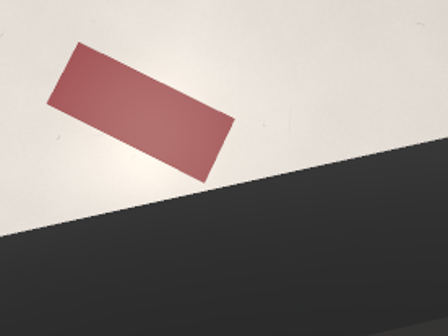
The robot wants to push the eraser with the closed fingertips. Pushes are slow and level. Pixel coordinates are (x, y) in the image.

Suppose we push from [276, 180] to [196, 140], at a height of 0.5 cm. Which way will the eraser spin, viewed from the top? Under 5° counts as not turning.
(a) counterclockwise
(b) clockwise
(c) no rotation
c
